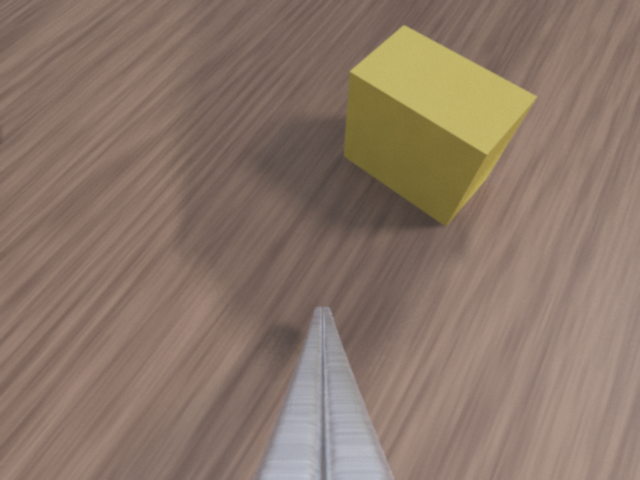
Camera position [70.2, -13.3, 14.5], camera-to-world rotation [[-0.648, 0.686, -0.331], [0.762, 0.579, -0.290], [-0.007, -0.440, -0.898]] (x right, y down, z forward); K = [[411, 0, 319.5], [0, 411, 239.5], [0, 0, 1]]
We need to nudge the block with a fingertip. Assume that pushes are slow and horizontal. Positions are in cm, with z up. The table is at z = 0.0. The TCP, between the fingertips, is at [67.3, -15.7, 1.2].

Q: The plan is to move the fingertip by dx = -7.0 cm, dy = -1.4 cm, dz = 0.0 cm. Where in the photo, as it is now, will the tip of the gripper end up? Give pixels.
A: [410, 161]

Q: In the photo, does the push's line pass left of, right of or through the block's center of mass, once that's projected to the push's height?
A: Through it

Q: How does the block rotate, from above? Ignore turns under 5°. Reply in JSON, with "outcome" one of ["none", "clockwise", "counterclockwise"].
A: {"outcome": "none"}

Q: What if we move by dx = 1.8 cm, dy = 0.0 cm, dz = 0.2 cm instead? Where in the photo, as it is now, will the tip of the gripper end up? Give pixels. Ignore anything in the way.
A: [285, 356]

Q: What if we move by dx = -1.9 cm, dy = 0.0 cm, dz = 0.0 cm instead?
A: [357, 275]
